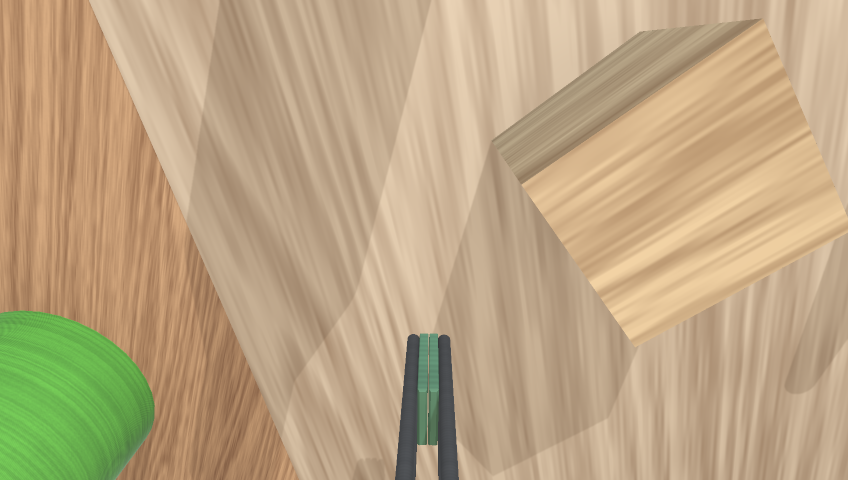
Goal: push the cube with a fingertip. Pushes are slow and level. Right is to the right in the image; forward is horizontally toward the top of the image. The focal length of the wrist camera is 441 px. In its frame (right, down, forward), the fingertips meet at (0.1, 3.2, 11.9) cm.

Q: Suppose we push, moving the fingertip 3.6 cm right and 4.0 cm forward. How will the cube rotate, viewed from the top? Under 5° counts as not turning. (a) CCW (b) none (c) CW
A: c

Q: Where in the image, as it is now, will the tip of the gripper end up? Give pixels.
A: (584, 221)

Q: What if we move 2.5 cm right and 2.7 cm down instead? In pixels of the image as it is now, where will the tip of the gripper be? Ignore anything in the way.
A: (505, 305)

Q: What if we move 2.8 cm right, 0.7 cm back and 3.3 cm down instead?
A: (510, 313)

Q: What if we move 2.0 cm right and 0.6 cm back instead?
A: (500, 378)
